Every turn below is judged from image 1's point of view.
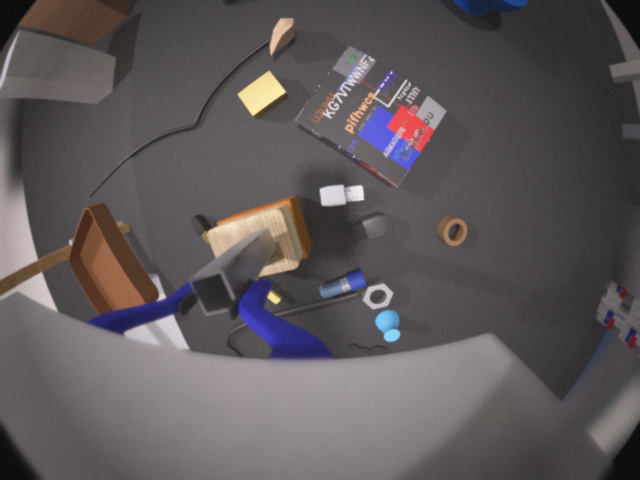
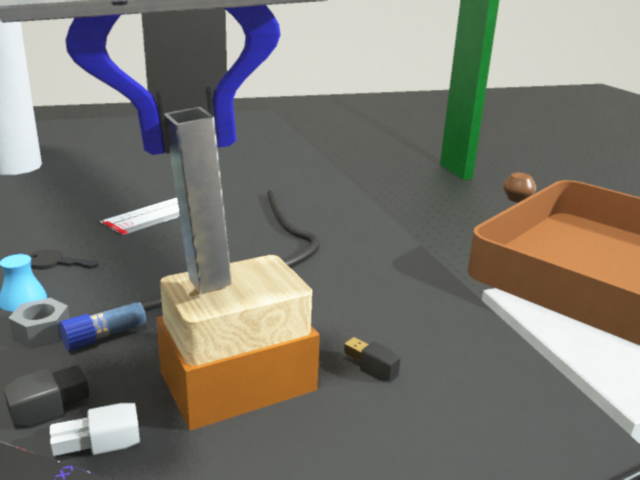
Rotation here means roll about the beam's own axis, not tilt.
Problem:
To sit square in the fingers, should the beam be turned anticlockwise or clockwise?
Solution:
clockwise
